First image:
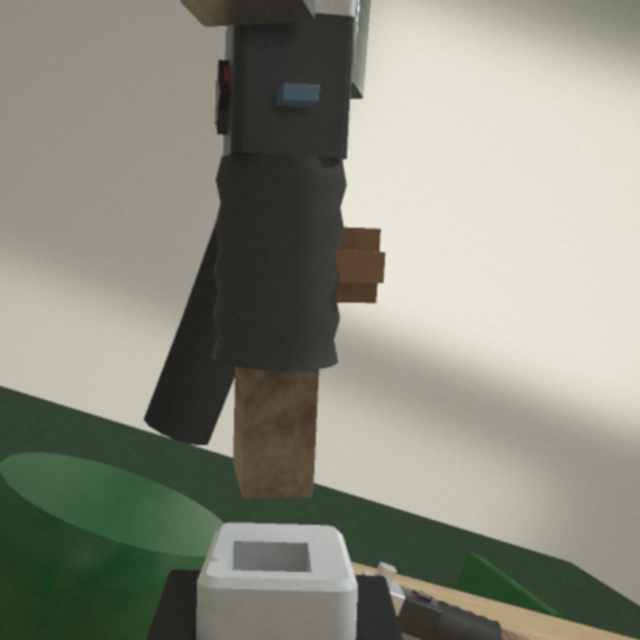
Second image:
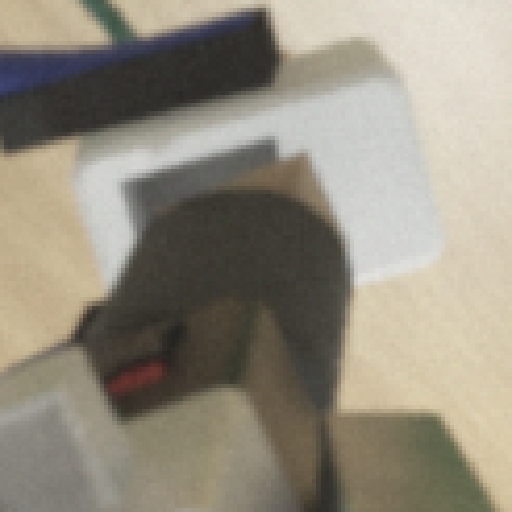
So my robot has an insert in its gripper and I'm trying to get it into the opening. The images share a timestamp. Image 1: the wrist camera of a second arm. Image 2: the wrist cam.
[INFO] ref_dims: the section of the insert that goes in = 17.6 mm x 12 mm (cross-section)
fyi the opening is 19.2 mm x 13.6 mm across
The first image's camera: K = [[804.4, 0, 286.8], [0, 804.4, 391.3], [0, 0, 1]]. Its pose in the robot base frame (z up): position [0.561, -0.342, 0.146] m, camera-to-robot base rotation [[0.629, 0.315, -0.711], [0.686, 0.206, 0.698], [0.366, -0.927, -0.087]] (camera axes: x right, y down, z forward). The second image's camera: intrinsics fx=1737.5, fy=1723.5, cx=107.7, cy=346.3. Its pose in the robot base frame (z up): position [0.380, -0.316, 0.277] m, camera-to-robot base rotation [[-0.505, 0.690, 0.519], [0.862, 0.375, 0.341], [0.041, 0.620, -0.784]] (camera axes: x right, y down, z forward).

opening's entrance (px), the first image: (269, 555)
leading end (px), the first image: (270, 481)
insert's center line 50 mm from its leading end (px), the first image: (281, 189)
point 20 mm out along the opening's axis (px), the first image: (273, 439)
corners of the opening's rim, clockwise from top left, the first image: (233, 540), (308, 543), (311, 572), (226, 570)
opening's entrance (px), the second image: (211, 212)
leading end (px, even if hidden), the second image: (255, 224)
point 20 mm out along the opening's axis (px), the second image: (217, 258)
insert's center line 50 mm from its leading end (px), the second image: (199, 401)
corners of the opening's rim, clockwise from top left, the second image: (117, 181), (275, 135), (305, 242), (150, 286)
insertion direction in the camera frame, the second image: [0.03, -0.32, 0.95]
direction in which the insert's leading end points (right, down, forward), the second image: [0.17, -0.37, 0.91]
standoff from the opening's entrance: 12.0 mm
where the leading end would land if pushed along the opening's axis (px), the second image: (250, 198)
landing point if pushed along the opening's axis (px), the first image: (268, 548)
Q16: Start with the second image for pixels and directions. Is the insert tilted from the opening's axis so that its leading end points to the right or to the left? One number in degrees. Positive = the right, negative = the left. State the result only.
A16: 8
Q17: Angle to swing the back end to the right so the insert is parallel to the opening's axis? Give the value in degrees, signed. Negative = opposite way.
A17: 8
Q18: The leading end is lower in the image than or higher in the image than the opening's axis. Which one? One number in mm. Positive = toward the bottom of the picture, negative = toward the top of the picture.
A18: -1.7
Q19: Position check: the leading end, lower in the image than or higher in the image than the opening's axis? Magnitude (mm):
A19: higher, 1.7 mm
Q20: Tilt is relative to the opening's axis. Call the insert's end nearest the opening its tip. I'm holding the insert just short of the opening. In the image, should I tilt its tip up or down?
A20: Down
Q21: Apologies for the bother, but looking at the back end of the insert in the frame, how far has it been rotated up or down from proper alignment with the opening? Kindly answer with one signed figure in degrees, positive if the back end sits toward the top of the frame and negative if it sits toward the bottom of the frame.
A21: -3°
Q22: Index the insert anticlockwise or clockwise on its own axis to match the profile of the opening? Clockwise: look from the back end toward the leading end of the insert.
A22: clockwise
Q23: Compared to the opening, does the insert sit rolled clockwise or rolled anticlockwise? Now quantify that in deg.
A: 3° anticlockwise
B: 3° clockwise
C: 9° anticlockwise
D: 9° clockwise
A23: C
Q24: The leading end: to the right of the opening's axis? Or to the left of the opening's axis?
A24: right
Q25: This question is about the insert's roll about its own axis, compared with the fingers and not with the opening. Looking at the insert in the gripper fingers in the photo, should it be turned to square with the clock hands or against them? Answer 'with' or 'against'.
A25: with
